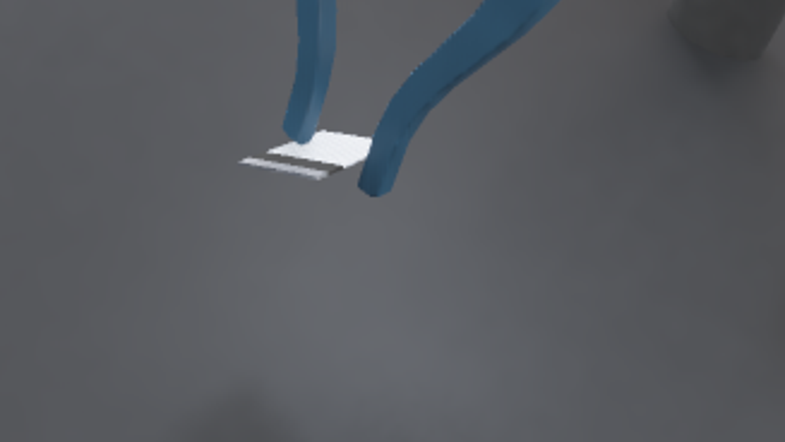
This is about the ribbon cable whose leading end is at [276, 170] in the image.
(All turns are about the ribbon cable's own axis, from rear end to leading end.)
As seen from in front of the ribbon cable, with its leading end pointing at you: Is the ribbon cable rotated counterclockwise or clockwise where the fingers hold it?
Counterclockwise
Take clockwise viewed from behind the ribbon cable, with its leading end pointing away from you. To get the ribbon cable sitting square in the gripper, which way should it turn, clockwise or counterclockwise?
Counterclockwise
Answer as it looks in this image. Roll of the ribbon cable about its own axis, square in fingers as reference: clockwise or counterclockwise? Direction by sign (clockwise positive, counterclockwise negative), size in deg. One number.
-25
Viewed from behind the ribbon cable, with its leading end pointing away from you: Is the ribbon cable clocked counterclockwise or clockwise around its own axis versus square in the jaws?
Clockwise
